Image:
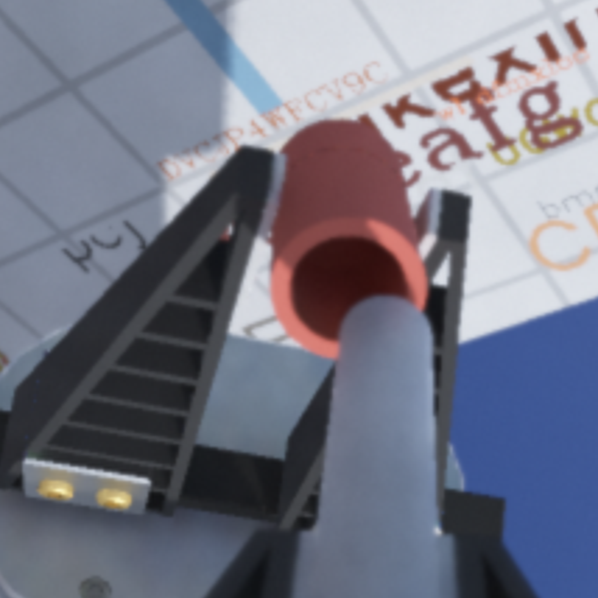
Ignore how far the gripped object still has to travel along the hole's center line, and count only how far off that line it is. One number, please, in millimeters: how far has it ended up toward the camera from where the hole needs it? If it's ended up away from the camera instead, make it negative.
-3.5 mm
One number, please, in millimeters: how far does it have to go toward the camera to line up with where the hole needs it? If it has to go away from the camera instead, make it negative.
+3.5 mm
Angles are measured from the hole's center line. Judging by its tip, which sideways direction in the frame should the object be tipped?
Left
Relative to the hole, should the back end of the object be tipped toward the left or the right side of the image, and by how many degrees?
Toward the right side, 4.5 degrees
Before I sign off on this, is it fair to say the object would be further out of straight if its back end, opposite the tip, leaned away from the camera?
No
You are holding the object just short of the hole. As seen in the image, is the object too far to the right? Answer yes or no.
Yes
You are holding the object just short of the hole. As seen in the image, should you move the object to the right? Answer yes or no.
No
